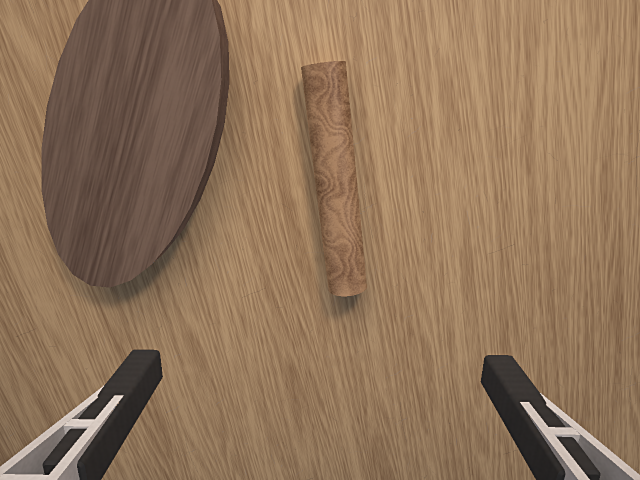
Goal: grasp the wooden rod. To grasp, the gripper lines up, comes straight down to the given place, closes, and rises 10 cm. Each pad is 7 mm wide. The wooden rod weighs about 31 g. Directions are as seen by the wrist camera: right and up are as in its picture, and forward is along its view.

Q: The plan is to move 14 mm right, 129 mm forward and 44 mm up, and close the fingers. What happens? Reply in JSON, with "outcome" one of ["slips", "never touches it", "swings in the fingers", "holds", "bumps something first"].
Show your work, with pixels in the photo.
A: Open fingertips: [268, 223] and [419, 225]
Their height above the table: 6 mm
Way in: clear.
The fingers overlap it by 17 mm from their tips.
Width at the pads: 24 mm
Once gripped, the pads press on it about 10° from head-on.
Weight: about 31 g
Center of mass: [336, 185], 24 mm horizontally from the middle of where it's gripped
The pads can hold that.
Answer: {"outcome": "holds"}

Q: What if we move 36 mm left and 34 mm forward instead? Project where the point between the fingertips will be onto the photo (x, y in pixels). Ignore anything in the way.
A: [219, 337]

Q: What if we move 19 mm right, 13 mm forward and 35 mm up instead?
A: [384, 239]
